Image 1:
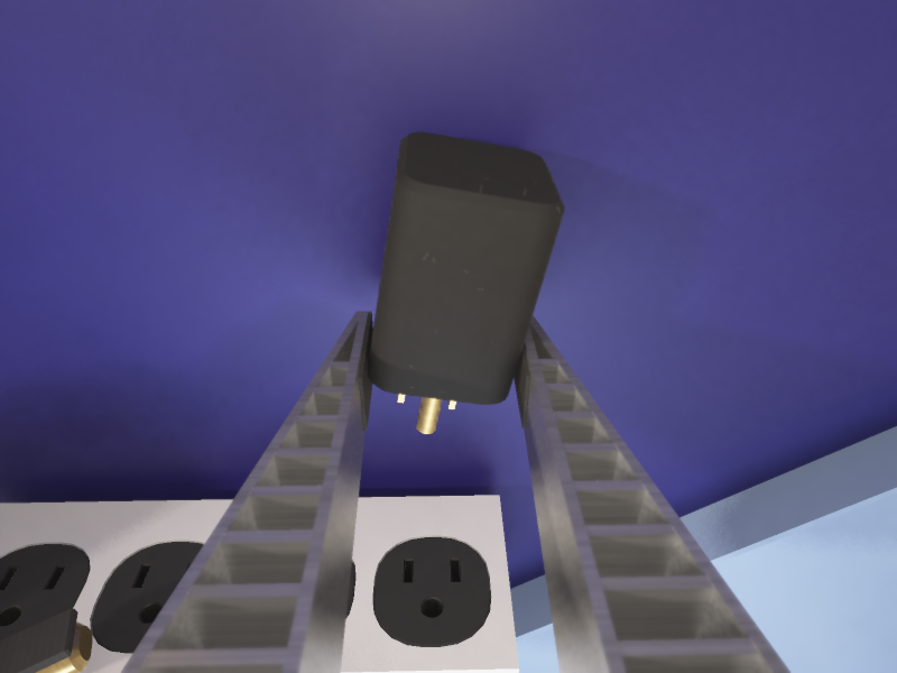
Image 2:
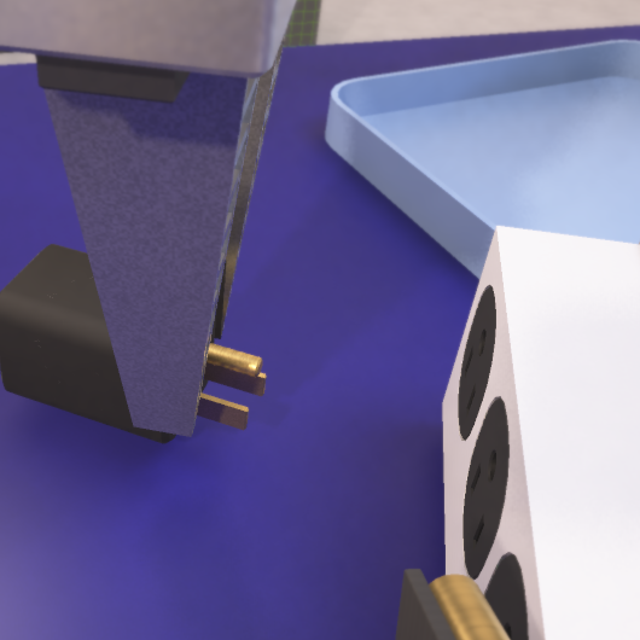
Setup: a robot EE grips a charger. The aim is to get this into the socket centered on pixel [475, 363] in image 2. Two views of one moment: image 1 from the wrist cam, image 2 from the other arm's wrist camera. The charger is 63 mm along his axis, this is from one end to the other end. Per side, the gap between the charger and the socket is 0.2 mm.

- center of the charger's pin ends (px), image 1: (425, 412)
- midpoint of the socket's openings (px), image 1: (432, 586)
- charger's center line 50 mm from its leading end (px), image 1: (466, 226)
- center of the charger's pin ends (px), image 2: (258, 386)
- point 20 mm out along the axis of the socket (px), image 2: (381, 348)
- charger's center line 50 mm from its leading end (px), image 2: (71, 329)
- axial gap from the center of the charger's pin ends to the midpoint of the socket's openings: 45.9 mm
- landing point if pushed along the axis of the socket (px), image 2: (457, 420)
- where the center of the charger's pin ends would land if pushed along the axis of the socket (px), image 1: (428, 535)
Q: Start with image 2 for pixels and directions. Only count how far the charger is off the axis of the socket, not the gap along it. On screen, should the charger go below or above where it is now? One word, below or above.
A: above
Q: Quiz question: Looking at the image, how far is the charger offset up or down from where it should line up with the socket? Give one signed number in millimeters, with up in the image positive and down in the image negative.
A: -13.2 mm
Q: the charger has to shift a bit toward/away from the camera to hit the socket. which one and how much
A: toward, 10.2 mm
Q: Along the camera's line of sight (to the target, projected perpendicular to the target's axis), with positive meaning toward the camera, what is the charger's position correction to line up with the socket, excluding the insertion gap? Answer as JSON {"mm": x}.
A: {"mm": 10.2}
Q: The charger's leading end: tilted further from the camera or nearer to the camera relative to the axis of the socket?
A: nearer
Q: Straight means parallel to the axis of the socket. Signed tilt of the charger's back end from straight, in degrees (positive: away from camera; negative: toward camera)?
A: +8°
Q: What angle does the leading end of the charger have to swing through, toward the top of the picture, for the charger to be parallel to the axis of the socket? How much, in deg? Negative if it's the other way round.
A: 7
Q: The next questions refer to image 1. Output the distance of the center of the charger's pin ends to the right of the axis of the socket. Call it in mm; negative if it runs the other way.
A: -0.5
